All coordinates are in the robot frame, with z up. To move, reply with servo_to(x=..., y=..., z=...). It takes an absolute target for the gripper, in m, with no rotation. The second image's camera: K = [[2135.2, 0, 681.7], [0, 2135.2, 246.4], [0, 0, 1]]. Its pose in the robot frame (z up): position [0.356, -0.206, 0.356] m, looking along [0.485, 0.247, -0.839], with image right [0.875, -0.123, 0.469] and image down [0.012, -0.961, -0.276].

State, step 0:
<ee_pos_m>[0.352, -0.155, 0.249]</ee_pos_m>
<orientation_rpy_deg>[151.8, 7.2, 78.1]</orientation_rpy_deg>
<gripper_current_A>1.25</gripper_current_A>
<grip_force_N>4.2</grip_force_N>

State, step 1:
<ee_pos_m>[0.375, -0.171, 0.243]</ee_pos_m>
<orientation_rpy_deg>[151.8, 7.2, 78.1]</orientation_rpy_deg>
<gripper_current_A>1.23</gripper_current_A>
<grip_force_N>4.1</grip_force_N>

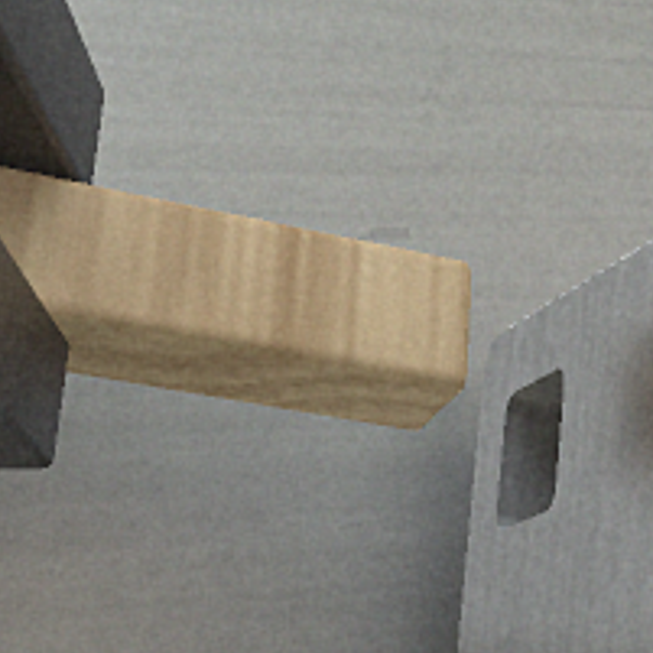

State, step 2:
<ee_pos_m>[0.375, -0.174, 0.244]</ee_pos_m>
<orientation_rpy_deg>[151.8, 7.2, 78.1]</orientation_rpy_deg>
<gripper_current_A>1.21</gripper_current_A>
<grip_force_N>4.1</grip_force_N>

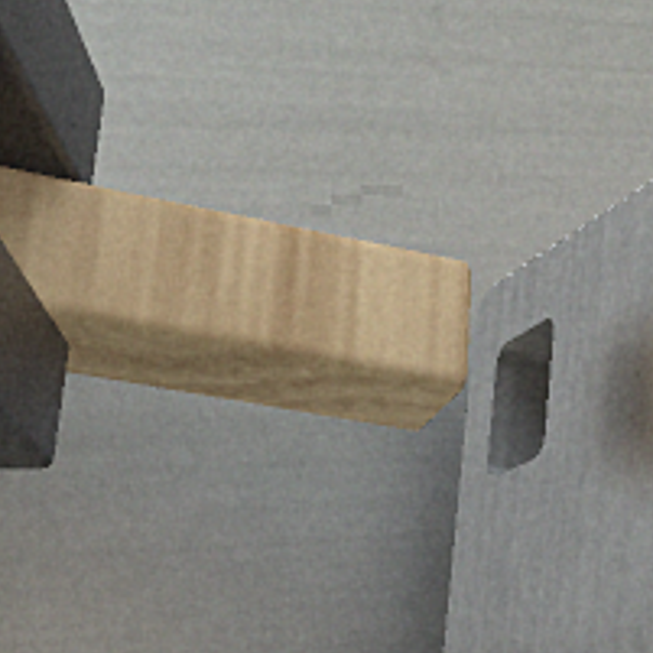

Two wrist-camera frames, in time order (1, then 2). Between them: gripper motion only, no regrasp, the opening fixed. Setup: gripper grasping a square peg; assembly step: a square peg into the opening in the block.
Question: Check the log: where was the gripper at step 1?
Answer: [0.375, -0.171, 0.243]
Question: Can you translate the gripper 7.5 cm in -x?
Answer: servo_to(x=0.300, y=-0.174, z=0.244)
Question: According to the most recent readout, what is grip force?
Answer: 4.1 N
